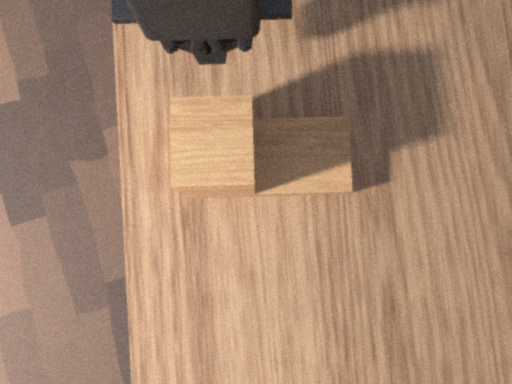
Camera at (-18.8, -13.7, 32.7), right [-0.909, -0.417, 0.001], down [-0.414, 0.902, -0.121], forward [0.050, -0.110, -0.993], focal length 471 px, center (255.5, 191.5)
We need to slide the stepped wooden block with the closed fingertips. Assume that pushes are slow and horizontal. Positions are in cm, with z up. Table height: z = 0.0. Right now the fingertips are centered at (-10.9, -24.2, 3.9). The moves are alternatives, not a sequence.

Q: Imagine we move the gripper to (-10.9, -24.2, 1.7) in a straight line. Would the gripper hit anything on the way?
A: No

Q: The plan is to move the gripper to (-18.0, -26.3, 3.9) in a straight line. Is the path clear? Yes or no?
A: Yes
